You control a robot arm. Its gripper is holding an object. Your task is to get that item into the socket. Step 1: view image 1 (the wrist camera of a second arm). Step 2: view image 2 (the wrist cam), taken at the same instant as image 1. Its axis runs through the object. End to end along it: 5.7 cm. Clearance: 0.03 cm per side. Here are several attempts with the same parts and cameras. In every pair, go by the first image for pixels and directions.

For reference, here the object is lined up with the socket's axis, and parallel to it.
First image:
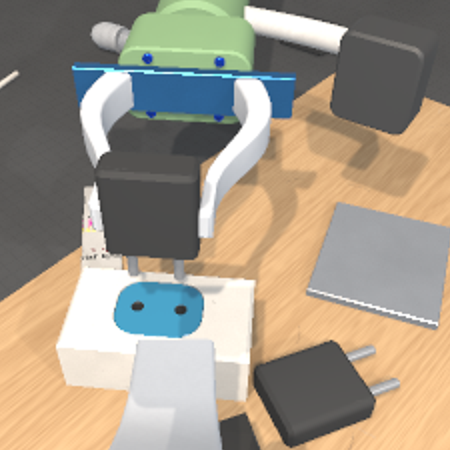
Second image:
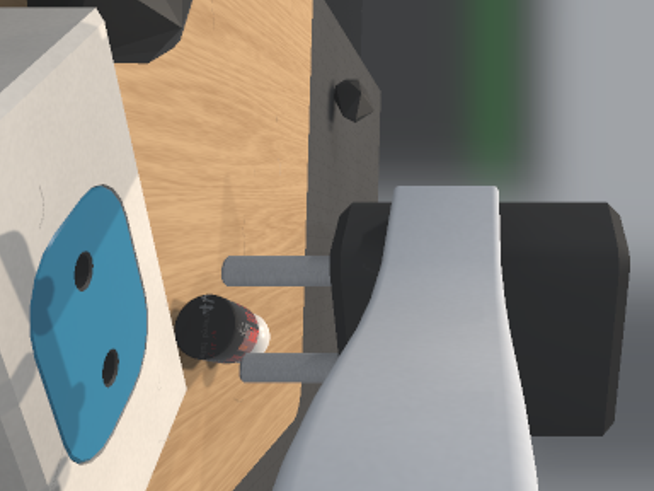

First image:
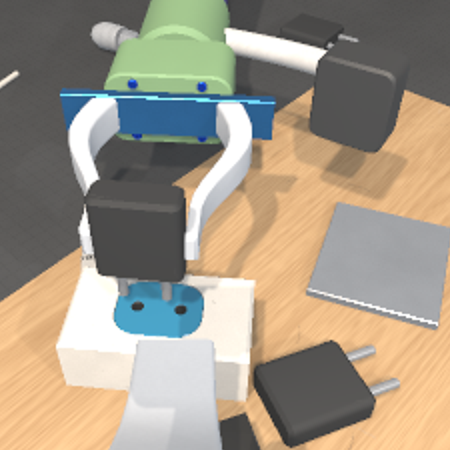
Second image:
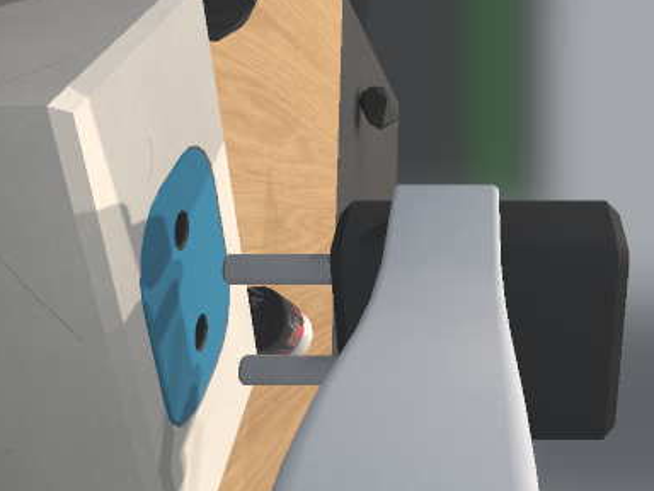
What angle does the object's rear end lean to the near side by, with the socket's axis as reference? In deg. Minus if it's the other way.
0.0
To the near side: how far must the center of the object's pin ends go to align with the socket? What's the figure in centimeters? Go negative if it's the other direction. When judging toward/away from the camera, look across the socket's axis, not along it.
0.27
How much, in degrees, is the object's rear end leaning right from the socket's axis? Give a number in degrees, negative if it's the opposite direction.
0.0
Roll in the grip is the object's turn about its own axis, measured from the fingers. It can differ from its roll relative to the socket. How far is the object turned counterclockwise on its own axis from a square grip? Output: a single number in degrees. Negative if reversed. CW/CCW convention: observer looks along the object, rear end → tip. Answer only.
-2.9
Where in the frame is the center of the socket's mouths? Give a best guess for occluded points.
(159, 307)
